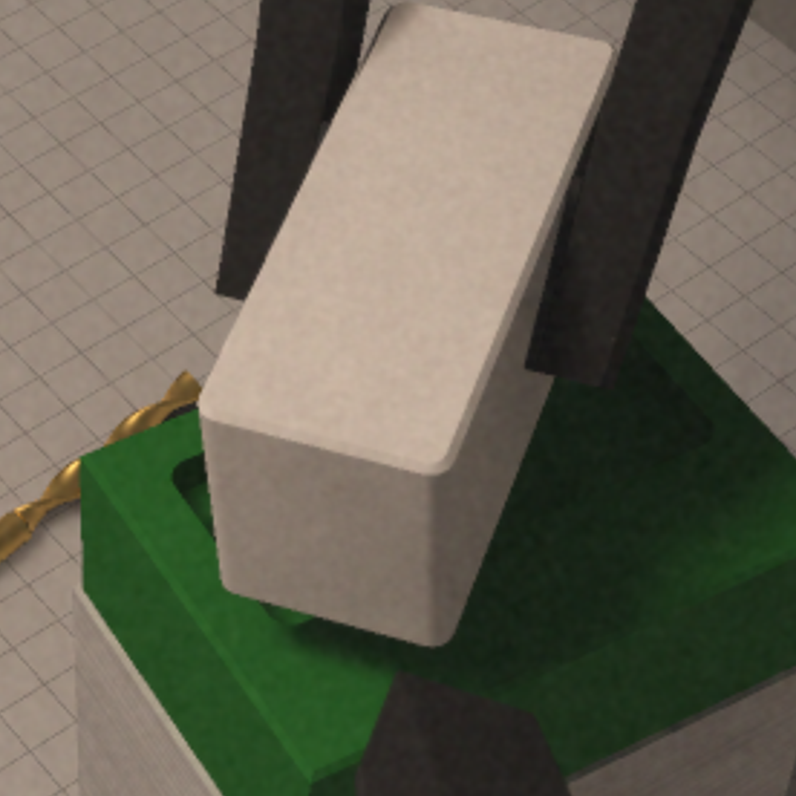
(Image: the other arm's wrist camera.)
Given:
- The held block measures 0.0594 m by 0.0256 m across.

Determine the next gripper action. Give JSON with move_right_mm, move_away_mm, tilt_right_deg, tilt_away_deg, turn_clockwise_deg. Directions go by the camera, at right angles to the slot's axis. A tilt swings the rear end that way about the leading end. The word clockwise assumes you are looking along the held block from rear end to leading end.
{"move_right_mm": 3.6, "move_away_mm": 7.2, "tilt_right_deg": 5, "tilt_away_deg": 5, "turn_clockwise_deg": 39}

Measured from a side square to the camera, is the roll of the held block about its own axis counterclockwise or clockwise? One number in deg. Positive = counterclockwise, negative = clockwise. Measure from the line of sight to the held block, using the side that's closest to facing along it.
-19

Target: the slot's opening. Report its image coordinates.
(446, 452)

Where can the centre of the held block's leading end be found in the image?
(420, 410)

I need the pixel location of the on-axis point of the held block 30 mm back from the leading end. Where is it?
(417, 223)

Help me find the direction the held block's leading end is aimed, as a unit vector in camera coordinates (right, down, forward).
[0.08, 0.54, 0.84]

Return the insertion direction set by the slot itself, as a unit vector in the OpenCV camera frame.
[-0.02, 0.60, 0.80]

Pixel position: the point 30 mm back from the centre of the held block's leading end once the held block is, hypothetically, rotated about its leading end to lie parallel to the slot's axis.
(447, 208)
